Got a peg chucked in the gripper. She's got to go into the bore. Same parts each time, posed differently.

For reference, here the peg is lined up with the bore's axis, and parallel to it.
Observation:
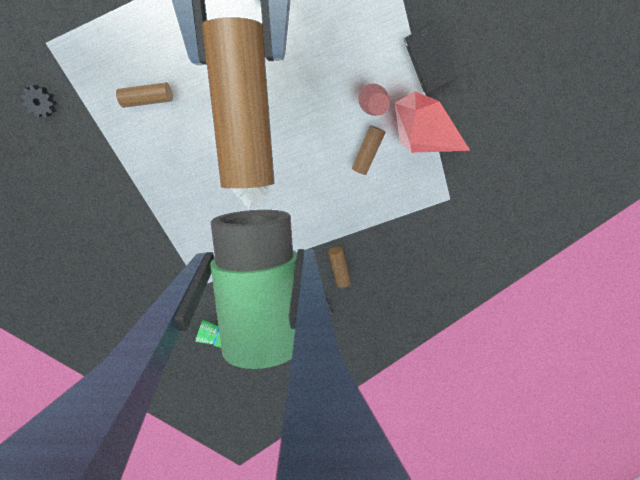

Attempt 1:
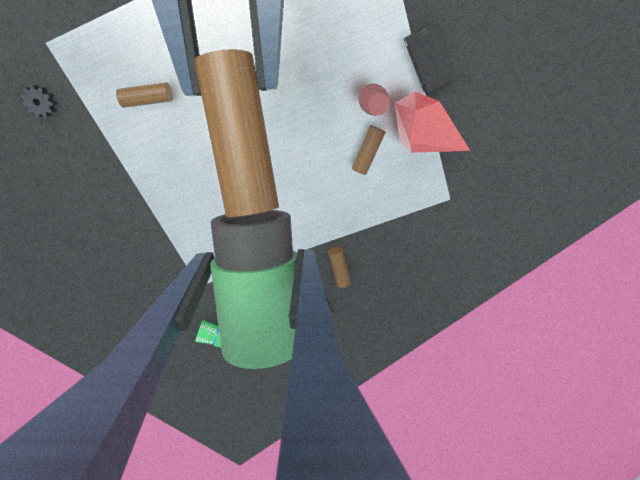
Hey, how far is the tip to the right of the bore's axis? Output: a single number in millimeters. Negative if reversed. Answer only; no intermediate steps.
0.7
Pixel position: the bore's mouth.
(251, 216)

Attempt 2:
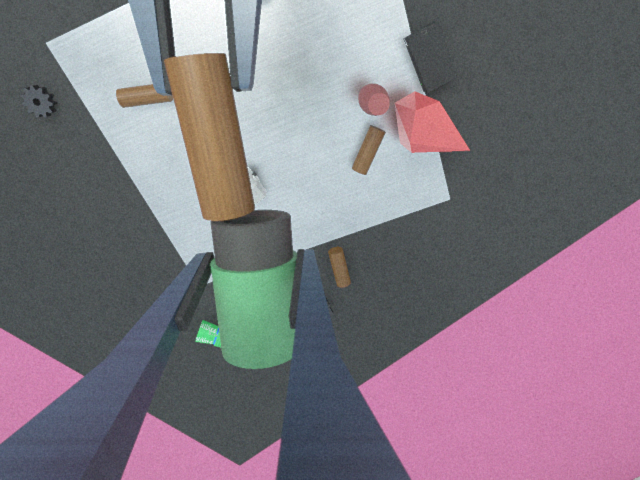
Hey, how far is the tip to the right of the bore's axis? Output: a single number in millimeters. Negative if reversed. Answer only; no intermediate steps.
-6.5
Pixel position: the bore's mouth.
(251, 216)

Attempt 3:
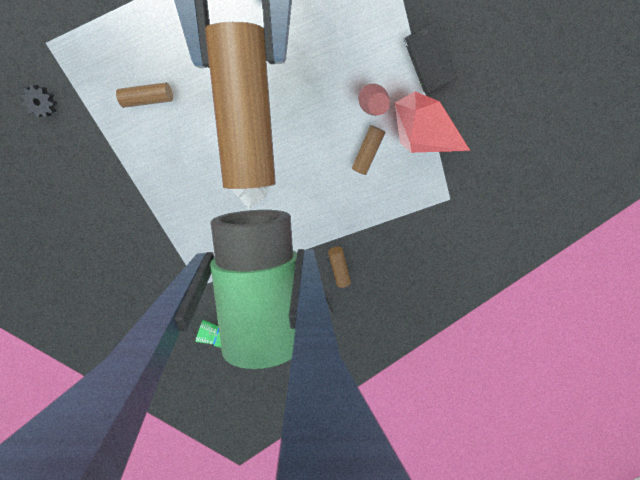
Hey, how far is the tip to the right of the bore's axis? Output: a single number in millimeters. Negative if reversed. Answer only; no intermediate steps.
0.5
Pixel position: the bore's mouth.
(251, 216)

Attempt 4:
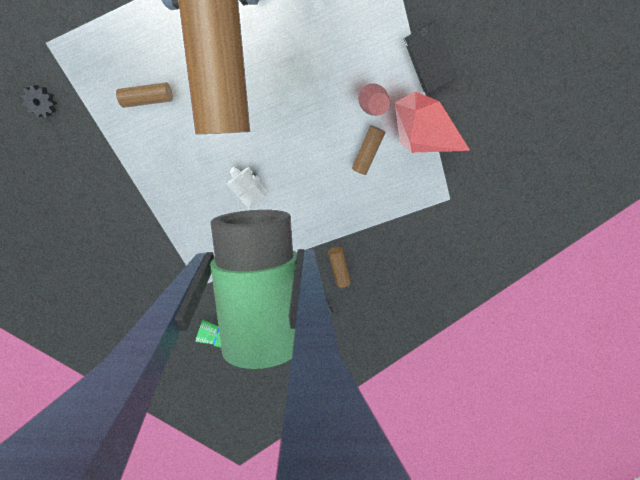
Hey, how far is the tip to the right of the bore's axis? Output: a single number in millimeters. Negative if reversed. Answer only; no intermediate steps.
-5.7
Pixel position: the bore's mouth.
(251, 216)

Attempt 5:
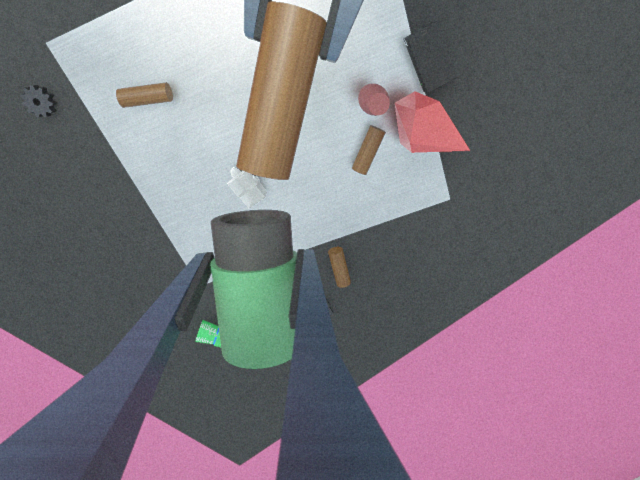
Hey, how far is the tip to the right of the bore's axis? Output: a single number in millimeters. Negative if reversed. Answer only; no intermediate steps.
4.8
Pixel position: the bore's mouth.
(251, 216)

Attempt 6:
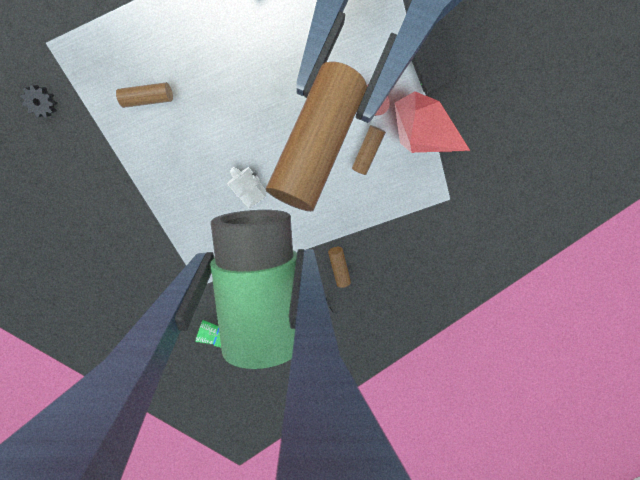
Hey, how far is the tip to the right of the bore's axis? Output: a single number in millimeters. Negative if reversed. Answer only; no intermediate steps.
12.2
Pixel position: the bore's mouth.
(251, 216)

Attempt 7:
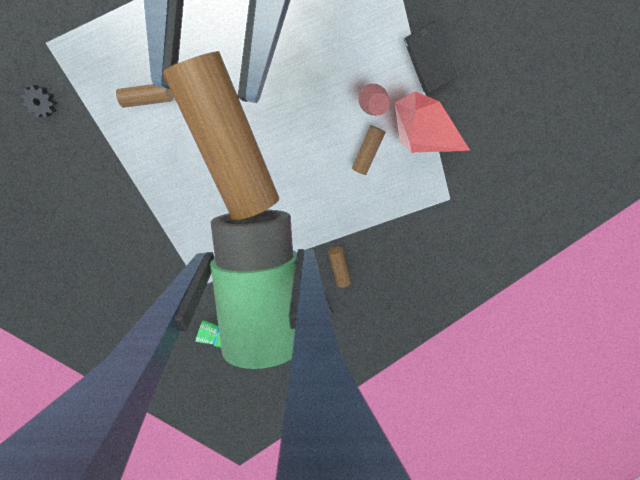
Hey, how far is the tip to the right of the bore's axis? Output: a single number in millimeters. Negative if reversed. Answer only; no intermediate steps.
1.6
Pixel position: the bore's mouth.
(251, 216)
